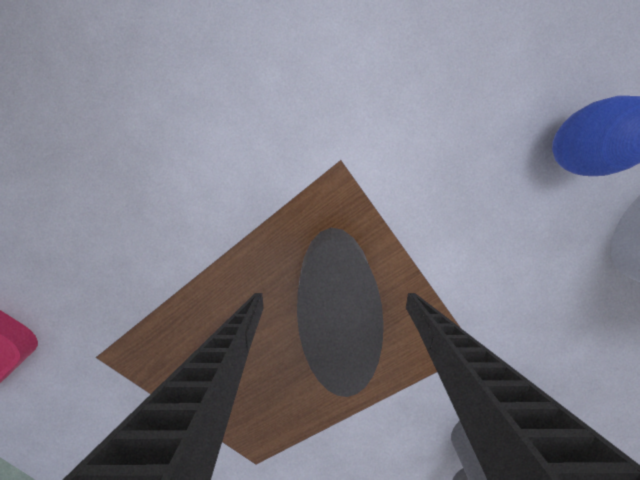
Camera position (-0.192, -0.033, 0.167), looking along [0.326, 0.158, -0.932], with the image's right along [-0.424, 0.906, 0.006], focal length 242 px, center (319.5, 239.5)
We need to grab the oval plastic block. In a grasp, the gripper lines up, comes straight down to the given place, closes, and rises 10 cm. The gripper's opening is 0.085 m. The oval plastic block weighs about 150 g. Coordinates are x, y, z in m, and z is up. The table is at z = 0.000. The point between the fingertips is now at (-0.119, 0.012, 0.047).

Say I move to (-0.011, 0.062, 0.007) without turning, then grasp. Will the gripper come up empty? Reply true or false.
true

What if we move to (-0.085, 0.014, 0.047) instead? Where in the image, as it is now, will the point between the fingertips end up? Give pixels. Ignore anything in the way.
(315, 342)

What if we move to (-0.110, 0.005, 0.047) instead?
(318, 307)

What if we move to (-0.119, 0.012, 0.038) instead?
(334, 292)

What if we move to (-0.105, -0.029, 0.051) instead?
(259, 298)
